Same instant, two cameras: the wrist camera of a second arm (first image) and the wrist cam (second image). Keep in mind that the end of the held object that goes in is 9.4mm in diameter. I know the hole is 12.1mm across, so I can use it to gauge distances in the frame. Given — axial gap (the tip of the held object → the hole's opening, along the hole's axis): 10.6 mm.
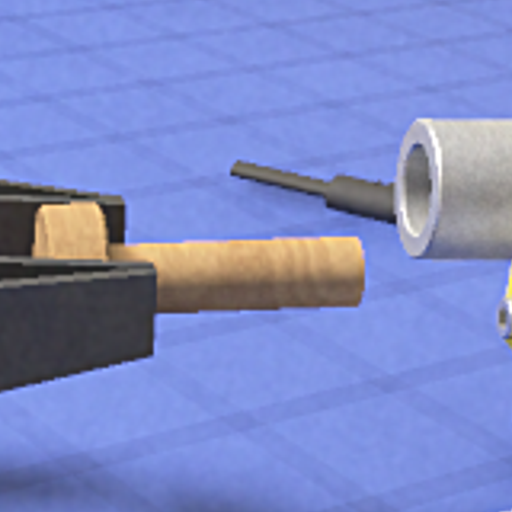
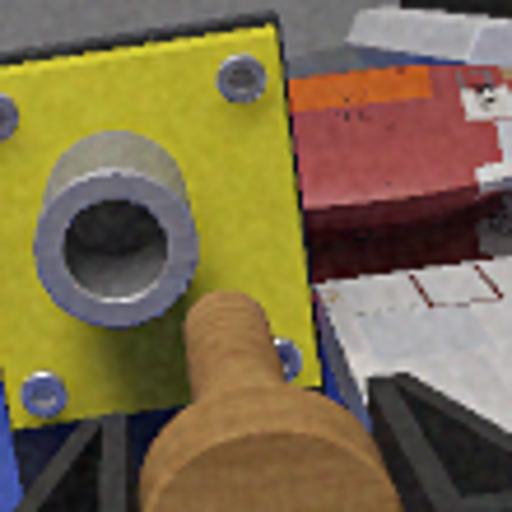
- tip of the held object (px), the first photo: [355, 271]
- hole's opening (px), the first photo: [416, 189]
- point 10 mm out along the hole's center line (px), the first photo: [345, 189]
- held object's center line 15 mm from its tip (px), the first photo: [244, 275]
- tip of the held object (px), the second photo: [226, 330]
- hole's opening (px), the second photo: [115, 250]
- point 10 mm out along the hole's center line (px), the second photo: [115, 276]
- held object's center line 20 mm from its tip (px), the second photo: [244, 414]
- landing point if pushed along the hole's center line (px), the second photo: [218, 298]
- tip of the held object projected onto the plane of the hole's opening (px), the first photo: [432, 271]
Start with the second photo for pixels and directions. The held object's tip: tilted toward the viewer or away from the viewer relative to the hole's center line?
toward
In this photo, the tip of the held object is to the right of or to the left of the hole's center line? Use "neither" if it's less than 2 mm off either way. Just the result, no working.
right
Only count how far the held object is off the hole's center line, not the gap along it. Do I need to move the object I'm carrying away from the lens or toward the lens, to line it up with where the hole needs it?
I need to move it toward the lens.
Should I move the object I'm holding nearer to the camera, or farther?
I should move it nearer.
